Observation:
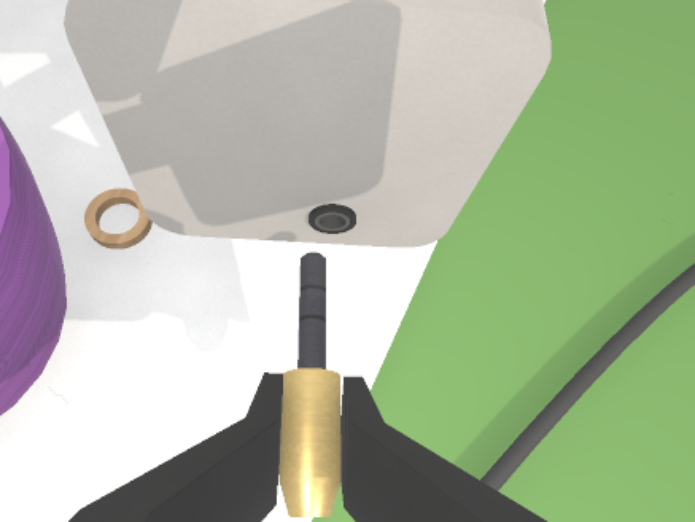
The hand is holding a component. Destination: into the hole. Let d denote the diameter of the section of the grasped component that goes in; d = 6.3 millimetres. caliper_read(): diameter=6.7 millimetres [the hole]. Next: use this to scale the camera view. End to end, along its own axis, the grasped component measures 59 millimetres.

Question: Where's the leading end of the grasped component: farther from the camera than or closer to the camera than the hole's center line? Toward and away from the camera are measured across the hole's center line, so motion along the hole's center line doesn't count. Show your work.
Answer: Tip at (313, 256), hole at (332, 221)
Gap along the axis ≈ 9.1 mm
Pushed straight in, it lands at (314, 224)
Its miss has a component of 2.5 px farther from the camera
Scale that way ≈ 2.07 px/mm
Offset = 2.5 / 2.07 = 1.2 mm
=> Farther

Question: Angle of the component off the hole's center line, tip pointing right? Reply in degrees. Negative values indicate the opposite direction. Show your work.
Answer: Tip at (313, 256)
50 mm back along its center line: (310, 469)
If it were straight, that would be at (306, 469)
The difference has a component of 3.9 px right
At about 4.77 px/mm, that's 3.9 / 4.77 = 0.8 mm
Its back end leans asin(0.8 / 50) = 1° that way, so its tip points left
=> -1

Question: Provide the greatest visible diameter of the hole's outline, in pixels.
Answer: 27

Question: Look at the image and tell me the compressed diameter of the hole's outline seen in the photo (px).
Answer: 14

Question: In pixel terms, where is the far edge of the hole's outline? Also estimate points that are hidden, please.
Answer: (332, 228)

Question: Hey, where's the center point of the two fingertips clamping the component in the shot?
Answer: (311, 414)

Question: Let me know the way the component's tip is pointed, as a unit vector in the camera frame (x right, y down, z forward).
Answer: [0.02, -0.93, 0.38]

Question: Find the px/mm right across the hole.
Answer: 4.0

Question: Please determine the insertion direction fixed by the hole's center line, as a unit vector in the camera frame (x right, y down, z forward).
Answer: [0.03, -0.93, 0.37]
